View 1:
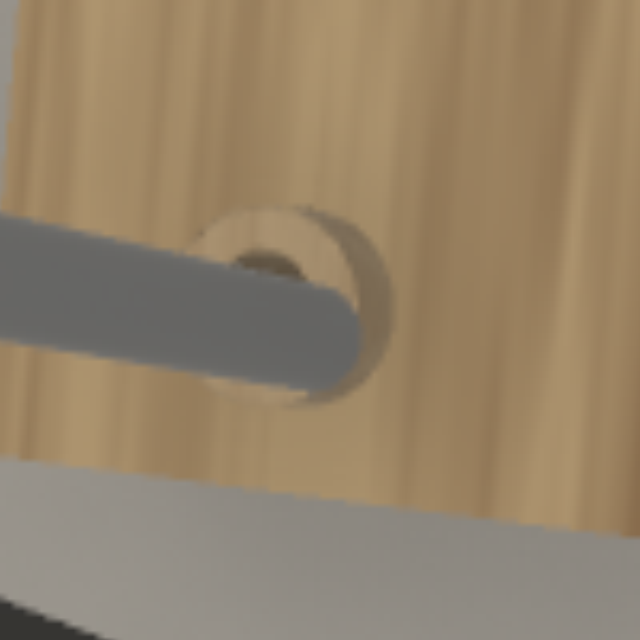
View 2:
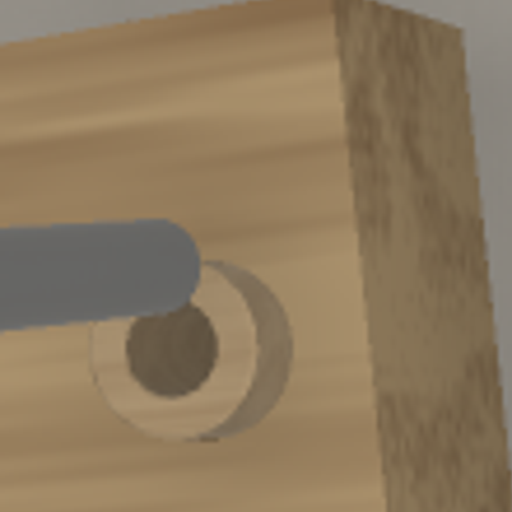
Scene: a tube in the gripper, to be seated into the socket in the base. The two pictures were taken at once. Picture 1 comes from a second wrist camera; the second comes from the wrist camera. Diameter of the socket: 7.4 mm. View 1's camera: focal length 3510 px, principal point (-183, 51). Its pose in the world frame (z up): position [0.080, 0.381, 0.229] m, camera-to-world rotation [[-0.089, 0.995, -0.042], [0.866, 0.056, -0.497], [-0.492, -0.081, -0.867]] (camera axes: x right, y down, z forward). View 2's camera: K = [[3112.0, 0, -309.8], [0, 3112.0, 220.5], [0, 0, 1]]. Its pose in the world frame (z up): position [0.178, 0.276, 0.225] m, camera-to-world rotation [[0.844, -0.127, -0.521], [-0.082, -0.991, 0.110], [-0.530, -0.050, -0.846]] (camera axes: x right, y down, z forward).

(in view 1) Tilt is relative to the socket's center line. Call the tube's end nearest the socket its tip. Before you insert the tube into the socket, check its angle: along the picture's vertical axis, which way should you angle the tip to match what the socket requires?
Up
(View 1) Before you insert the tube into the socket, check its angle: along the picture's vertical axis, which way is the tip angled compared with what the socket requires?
Down
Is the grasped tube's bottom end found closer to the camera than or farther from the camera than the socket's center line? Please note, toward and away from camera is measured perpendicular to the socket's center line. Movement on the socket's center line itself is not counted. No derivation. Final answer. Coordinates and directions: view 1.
Closer
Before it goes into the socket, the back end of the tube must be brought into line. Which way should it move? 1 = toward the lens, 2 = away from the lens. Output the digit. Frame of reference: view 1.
1
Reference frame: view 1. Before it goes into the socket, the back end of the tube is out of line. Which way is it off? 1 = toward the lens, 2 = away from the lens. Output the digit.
2
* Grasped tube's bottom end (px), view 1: (312, 338)
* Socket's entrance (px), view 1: (259, 305)
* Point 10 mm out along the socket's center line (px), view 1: (201, 303)
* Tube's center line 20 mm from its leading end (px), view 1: (173, 311)
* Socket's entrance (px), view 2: (169, 348)
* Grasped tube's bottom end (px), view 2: (157, 266)
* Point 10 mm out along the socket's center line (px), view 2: (115, 346)
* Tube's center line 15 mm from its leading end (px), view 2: (60, 274)
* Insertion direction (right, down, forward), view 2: [0.53, 0.05, 0.85]
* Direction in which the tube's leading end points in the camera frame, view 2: [0.58, -0.03, 0.81]
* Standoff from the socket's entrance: 4.8 mm
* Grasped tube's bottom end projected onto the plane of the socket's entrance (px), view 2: (182, 268)
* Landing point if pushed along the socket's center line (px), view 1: (338, 339)
